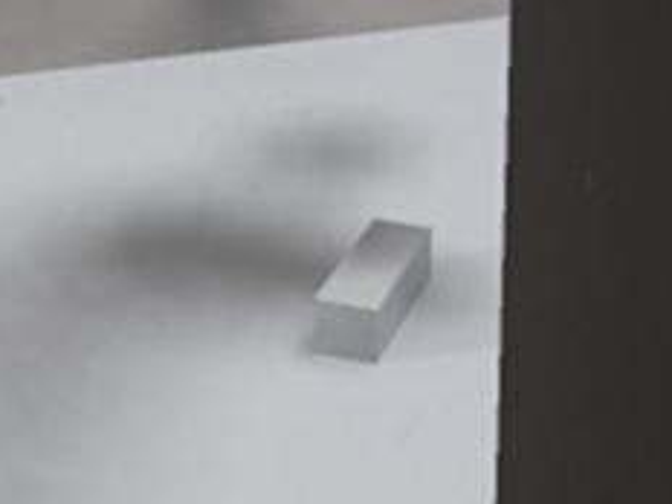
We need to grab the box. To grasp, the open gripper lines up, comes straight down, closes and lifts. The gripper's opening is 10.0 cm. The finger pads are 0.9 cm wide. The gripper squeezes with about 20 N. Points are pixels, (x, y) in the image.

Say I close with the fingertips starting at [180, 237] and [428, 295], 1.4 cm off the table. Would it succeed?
Yes
